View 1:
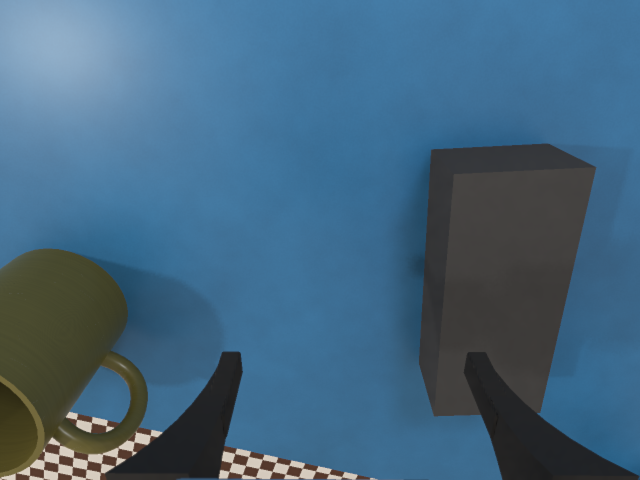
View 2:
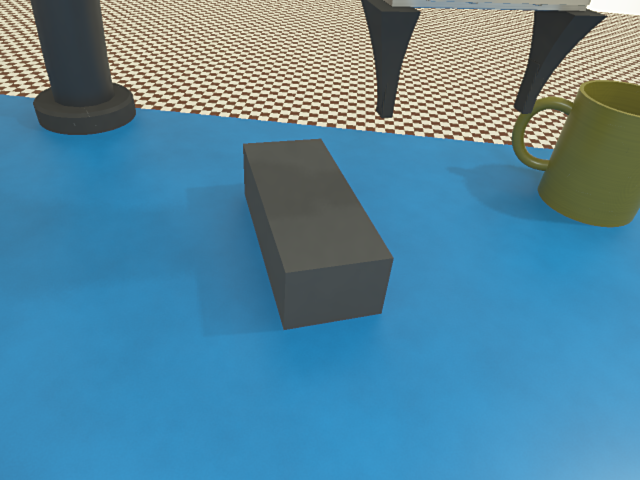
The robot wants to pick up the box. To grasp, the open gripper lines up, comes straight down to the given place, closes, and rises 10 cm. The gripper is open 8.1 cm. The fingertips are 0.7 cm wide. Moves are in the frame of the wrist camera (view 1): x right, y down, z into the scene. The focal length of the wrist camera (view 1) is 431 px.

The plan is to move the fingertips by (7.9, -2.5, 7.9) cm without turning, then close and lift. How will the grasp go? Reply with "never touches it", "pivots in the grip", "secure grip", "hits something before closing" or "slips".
secure grip
